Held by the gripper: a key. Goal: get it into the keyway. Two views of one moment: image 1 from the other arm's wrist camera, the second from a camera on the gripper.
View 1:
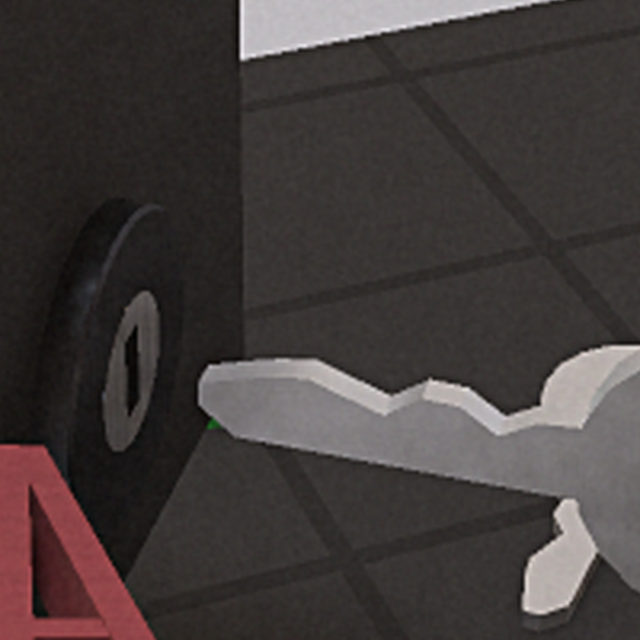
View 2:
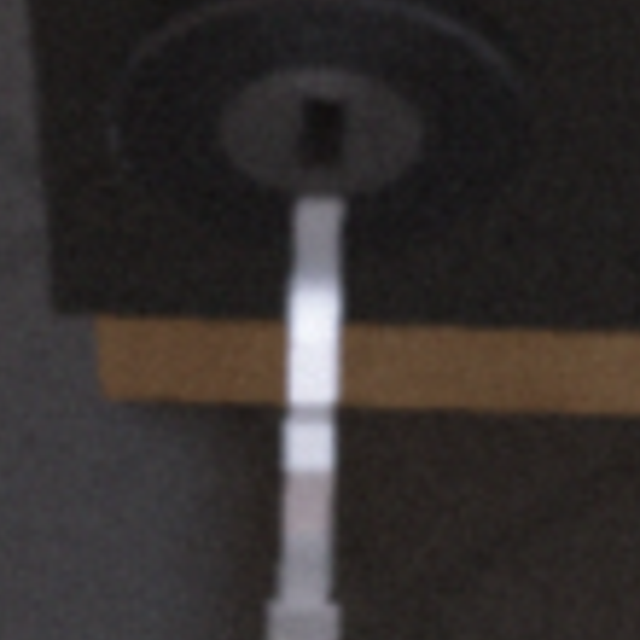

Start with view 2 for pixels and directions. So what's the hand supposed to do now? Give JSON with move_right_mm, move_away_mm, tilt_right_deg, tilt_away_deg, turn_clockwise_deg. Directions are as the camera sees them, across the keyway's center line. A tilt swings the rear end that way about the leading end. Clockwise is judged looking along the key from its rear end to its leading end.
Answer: {"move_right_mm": 0.0, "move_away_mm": -0.1, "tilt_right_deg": 0, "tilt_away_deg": 0, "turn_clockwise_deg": 0}
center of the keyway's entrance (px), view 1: (131, 371)
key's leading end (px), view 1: (203, 385)
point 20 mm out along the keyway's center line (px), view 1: (368, 413)
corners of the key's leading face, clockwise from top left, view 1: (208, 365), (208, 386), (198, 405), (198, 383)
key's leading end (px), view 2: (318, 210)
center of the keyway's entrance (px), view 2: (321, 133)
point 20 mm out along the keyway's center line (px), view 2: (313, 391)
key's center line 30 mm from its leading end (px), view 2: (303, 623)
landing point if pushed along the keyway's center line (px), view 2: (321, 134)
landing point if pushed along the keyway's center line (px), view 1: (131, 372)
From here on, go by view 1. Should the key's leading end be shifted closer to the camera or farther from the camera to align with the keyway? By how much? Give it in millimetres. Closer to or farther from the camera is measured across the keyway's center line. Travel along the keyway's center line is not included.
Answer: 0.0 mm
